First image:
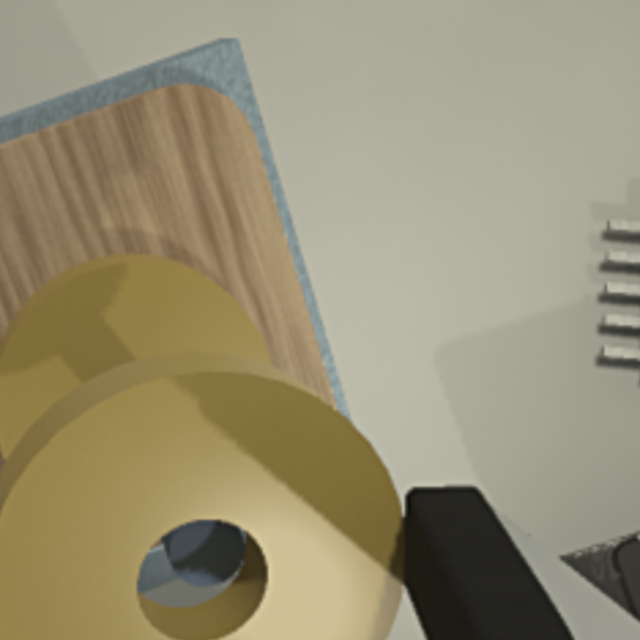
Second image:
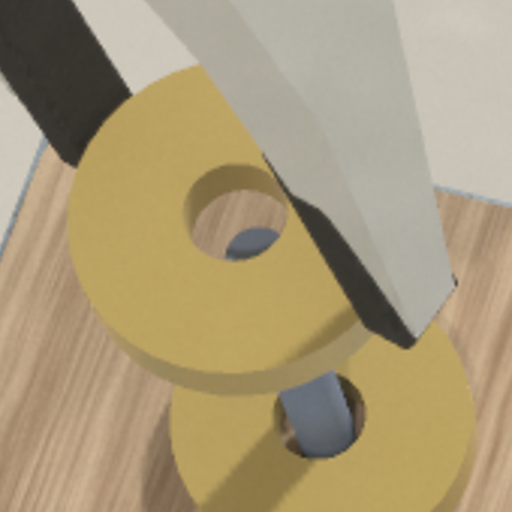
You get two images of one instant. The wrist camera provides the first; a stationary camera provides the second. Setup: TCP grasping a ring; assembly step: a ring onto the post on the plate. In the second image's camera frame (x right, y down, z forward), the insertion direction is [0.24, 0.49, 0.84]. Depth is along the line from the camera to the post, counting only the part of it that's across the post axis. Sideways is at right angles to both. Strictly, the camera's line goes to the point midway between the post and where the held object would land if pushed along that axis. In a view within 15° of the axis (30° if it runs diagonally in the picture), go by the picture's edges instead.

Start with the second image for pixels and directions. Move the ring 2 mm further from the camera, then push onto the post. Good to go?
Not yet. That move goes the wrong way. Move the ring 2 mm nearer to the camera. Then slide it straight on.
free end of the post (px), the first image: (207, 551)
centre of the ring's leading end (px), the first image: (185, 549)
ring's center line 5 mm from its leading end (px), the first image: (196, 569)
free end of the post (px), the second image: (257, 256)
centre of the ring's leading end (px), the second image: (243, 238)
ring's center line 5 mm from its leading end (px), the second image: (238, 221)
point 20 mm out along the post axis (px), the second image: (229, 187)
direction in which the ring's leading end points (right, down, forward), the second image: [0.21, 0.47, 0.86]
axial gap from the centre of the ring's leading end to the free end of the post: 1 mm
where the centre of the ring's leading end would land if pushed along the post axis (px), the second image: (244, 241)
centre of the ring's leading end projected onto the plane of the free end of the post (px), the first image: (183, 545)

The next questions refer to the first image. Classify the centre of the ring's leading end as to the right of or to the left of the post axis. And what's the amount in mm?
left, 2 mm

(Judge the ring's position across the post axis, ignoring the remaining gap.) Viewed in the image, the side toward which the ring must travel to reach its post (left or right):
Right
